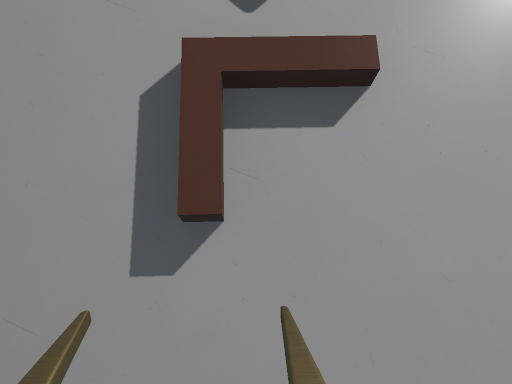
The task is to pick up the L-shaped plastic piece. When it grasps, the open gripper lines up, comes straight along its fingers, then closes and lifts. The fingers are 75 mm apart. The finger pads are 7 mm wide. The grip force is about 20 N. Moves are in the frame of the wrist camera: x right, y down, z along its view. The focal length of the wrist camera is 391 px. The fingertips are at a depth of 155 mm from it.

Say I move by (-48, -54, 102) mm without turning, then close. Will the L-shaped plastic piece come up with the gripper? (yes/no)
no

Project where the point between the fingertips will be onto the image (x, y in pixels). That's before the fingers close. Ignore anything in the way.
(141, 182)
